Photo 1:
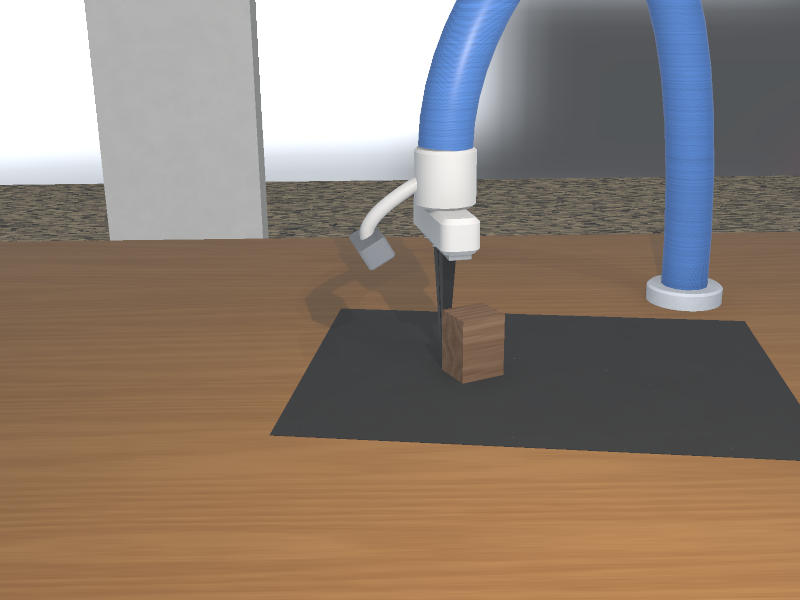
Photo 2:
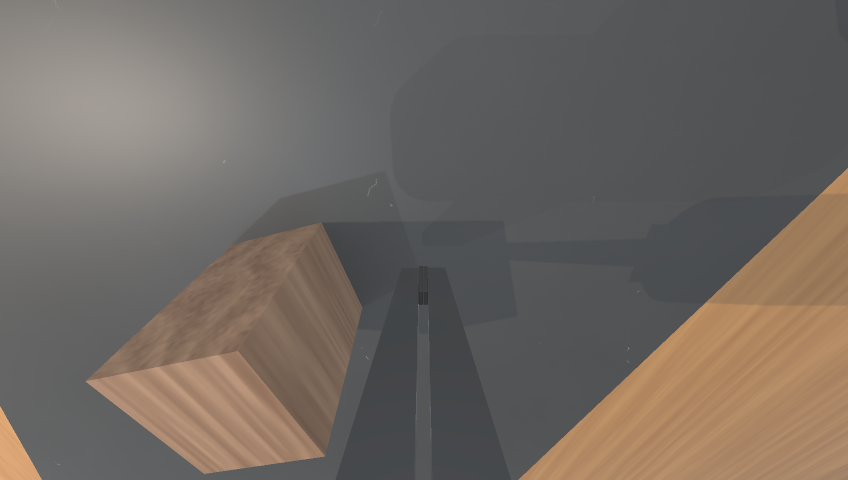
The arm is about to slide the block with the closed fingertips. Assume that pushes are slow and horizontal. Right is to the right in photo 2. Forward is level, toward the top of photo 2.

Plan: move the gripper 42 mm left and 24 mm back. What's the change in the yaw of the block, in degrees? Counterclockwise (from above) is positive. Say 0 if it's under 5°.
-27
